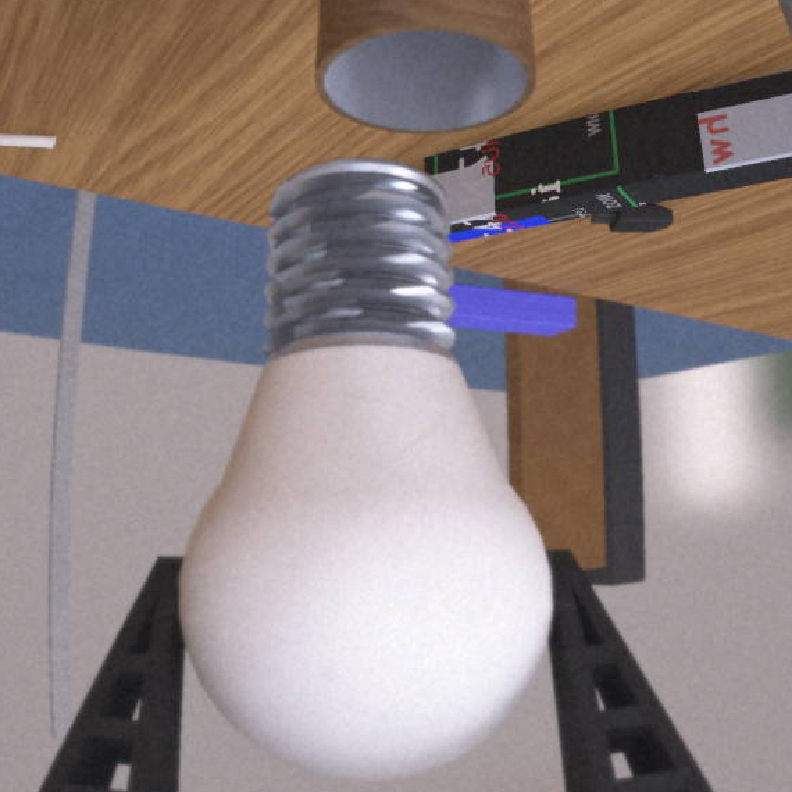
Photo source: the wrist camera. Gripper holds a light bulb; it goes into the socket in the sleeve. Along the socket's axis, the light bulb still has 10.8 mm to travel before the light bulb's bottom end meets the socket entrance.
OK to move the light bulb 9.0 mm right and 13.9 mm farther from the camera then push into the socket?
No. That move goes the wrong way. Swing the light bulb's rear end 6.9° farther from the camera, pivoting on its leading end. Move the light bulb 9.0 mm right and 13.9 mm closer to the camera. Then push it straight in.
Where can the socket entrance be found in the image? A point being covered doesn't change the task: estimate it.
(425, 85)
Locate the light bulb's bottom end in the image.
(359, 200)
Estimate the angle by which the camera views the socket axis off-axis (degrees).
60.2°
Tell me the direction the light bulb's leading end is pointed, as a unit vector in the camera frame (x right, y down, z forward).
[-0.03, -0.93, 0.38]
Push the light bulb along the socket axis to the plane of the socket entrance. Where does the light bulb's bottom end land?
(360, 132)
